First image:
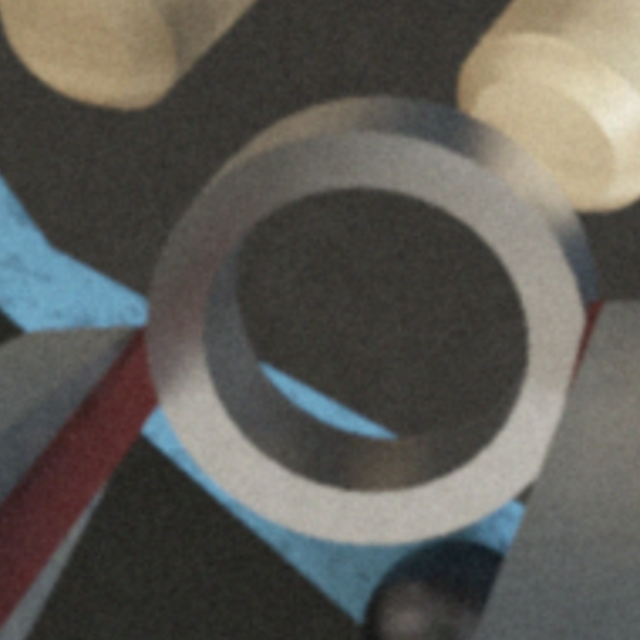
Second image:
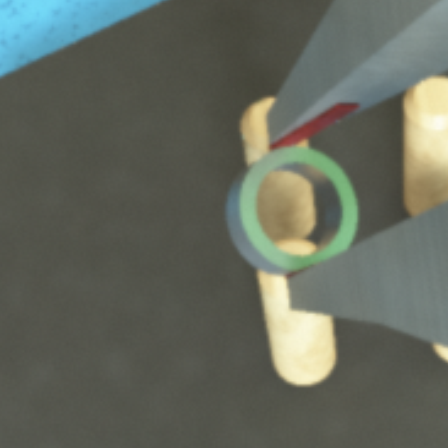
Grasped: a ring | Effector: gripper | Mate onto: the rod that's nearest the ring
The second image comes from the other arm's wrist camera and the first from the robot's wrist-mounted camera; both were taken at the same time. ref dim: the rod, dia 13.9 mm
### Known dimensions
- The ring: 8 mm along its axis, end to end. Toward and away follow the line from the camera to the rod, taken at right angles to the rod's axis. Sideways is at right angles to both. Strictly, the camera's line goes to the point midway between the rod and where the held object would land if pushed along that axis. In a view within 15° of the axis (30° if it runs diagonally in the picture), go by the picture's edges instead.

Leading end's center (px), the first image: [390, 294]
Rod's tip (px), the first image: [543, 143]
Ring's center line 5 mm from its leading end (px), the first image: [375, 325]
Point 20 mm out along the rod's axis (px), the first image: [384, 362]
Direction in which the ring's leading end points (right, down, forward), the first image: [-0.02, -0.24, 0.97]
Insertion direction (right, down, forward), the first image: [0.34, -0.58, 0.74]
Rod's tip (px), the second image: [291, 264]
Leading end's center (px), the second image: [284, 215]
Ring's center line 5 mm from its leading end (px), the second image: [294, 210]
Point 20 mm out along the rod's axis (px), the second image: [284, 213]
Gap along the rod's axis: 14.8 mm
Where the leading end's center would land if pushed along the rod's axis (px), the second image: [289, 253]
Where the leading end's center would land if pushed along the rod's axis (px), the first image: [507, 139]
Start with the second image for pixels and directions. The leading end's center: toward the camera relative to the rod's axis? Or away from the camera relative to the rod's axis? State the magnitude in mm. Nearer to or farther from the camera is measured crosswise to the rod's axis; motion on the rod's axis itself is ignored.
Away, 2.5 mm
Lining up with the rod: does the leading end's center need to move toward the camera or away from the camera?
Toward
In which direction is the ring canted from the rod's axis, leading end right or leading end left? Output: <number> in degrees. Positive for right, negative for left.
-23
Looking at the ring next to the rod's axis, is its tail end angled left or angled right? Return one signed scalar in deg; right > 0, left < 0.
23
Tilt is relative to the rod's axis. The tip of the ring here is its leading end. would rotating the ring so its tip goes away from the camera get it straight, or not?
no
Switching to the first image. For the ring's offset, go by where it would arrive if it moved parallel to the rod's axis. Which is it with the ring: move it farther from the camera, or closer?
Move it closer to the camera, 1.6 mm.
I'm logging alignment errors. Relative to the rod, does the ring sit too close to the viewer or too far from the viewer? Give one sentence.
It sits too far from the viewer.
